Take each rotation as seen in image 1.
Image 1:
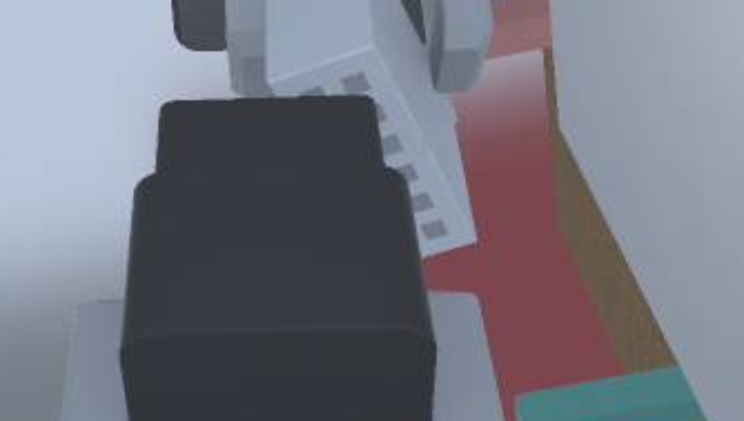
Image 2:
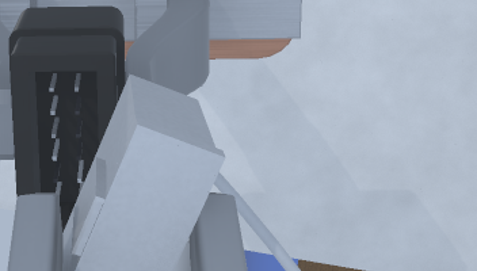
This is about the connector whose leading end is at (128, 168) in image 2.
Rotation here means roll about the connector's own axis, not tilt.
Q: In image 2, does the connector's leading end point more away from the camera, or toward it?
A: Away

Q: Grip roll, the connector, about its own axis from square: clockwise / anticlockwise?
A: Anticlockwise

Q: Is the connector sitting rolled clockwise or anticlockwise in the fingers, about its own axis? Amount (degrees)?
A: Anticlockwise, 22.8°
